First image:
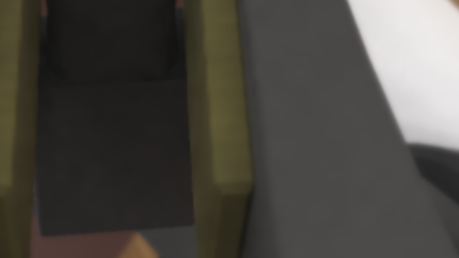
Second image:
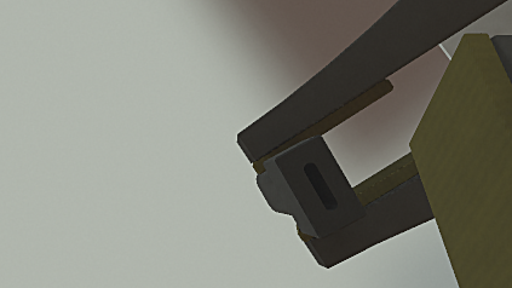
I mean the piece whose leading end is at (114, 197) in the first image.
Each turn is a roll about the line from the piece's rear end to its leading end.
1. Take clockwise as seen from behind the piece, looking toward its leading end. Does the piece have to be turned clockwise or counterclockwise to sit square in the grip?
clockwise

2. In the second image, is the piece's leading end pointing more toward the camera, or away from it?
toward

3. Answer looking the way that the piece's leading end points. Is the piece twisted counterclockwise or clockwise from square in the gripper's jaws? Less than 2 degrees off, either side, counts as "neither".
counterclockwise

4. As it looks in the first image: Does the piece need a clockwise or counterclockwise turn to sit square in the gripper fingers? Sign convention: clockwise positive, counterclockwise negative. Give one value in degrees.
+4

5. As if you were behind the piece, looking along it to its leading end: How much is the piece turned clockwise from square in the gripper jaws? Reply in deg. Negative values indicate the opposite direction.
-4
